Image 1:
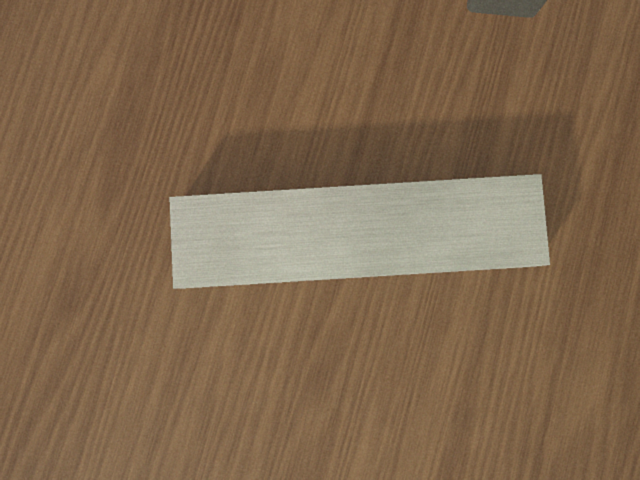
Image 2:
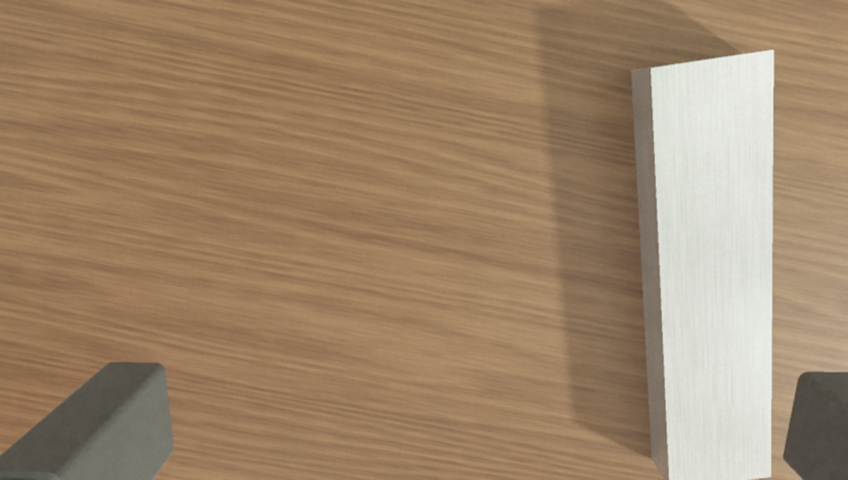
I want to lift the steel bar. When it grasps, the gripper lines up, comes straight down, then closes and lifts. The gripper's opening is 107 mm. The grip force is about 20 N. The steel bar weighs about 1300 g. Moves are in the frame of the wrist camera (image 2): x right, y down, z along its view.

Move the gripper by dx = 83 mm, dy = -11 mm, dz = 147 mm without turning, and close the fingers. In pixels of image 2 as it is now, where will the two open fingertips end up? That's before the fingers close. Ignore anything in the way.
[515, 282] and [766, 286]

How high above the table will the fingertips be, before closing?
8 mm

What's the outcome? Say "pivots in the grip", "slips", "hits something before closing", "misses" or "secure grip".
secure grip

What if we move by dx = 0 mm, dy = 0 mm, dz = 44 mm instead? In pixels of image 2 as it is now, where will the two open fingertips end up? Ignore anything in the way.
[248, 356] and [676, 362]

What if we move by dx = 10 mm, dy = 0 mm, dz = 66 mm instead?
[307, 341] and [679, 346]
